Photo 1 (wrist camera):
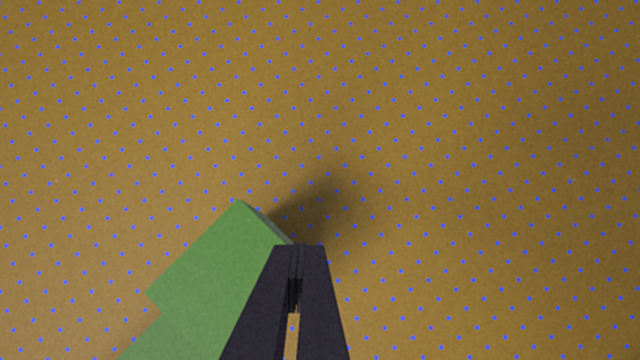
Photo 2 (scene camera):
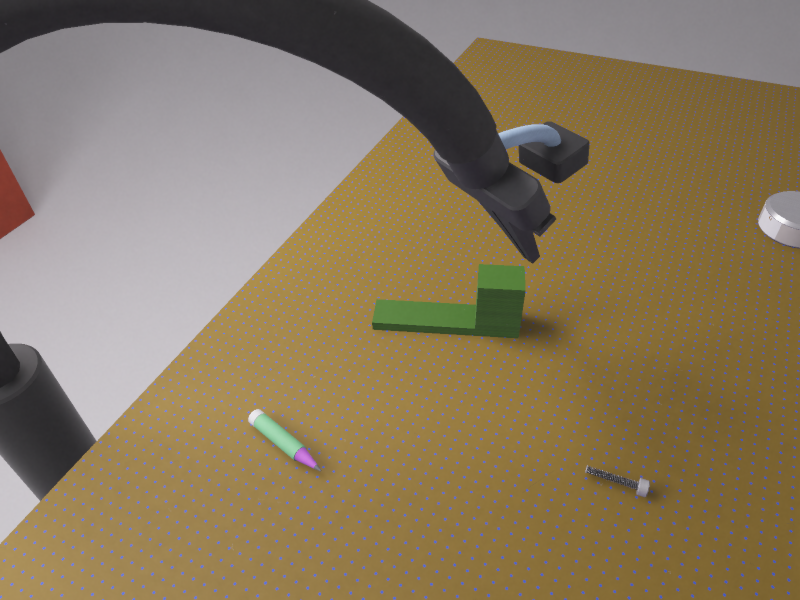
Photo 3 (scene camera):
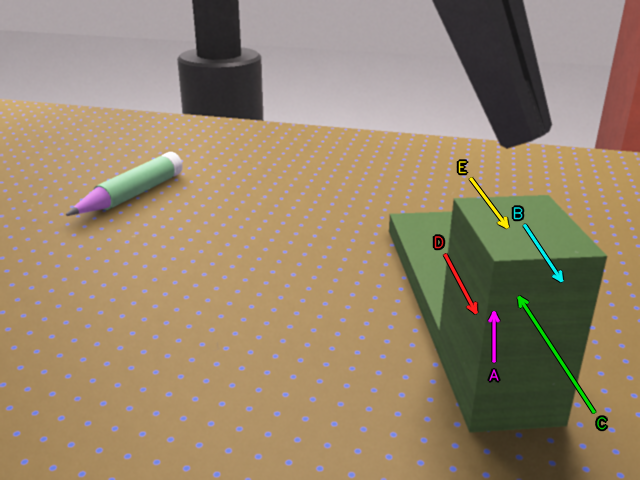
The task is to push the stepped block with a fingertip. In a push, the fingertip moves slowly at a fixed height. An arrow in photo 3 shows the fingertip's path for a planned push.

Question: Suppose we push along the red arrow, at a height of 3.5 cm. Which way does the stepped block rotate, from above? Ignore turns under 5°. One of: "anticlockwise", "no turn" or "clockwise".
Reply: anticlockwise
